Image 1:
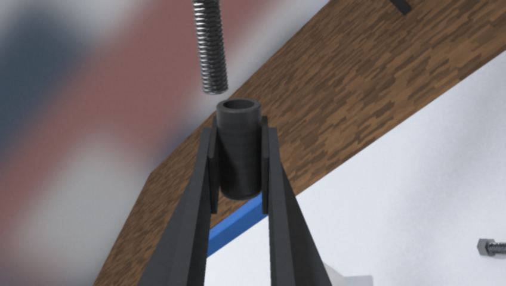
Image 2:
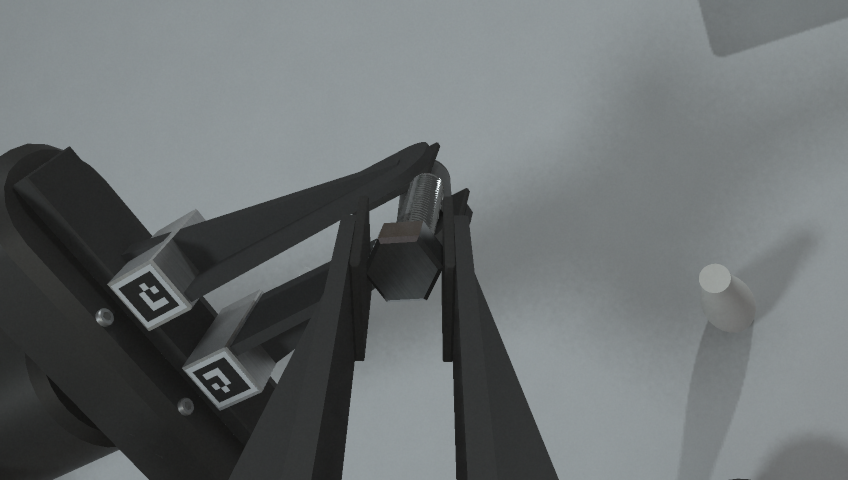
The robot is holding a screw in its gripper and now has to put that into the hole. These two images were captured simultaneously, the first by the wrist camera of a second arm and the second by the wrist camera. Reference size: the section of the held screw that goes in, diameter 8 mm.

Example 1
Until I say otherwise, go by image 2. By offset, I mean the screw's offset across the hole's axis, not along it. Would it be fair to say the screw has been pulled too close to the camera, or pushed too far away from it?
pulled

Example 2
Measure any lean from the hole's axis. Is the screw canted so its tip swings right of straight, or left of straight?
Right

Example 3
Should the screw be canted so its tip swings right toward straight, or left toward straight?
Left

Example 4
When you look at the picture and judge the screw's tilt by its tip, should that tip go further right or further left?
The tip should go further left.
